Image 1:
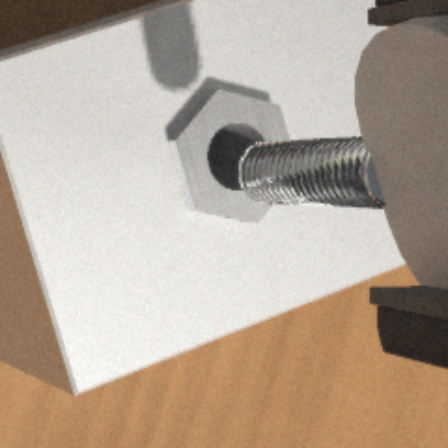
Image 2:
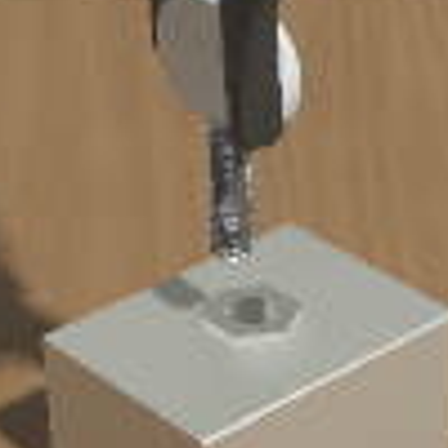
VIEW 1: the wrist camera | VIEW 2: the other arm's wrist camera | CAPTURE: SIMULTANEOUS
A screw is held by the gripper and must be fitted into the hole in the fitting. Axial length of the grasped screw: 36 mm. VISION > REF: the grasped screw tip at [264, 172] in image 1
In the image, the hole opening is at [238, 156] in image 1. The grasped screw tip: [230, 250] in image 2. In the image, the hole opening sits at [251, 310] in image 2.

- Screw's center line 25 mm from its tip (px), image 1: [440, 171]
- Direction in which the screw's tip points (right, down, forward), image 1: [-0.28, 0.04, 0.96]
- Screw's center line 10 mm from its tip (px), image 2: [229, 184]
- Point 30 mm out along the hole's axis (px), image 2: [249, 116]
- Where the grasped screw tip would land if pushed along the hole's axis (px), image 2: [232, 321]
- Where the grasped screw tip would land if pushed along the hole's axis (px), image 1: [206, 170]

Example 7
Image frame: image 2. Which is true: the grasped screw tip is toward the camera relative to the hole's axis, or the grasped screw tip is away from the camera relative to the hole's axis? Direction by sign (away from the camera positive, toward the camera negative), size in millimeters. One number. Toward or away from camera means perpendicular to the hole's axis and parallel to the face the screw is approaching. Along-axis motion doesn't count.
-3

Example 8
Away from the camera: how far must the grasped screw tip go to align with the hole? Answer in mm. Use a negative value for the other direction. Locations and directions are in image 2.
3
